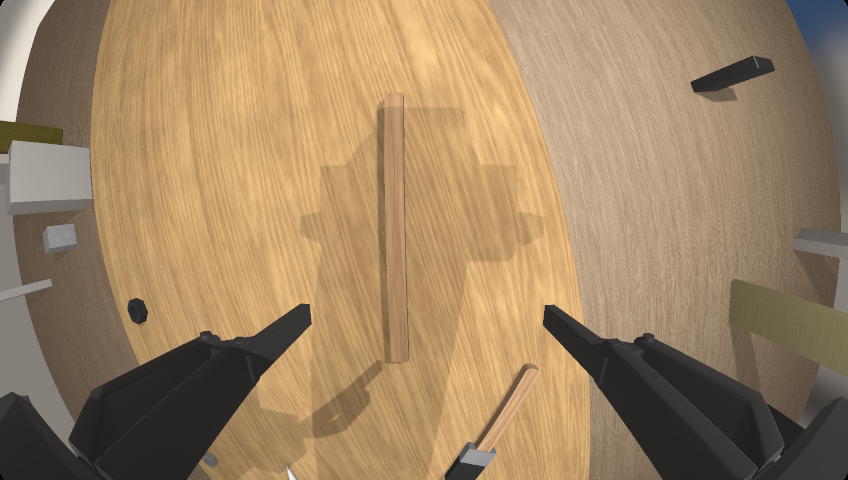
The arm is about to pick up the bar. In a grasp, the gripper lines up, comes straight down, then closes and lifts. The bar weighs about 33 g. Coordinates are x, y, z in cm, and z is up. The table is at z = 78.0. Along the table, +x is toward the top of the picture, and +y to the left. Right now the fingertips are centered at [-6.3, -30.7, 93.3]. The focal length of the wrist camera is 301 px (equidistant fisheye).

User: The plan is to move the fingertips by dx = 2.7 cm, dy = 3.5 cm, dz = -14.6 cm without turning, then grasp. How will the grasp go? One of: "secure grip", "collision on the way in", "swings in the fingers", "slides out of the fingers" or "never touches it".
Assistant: secure grip

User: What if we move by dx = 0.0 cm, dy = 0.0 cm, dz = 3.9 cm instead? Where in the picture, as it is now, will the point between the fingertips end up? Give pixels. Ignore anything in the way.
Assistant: [426, 362]

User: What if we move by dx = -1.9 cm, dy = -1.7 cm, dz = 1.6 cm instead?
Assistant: [469, 374]

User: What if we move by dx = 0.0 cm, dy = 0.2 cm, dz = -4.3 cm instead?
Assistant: [423, 292]

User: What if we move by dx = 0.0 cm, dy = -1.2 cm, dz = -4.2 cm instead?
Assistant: [448, 292]
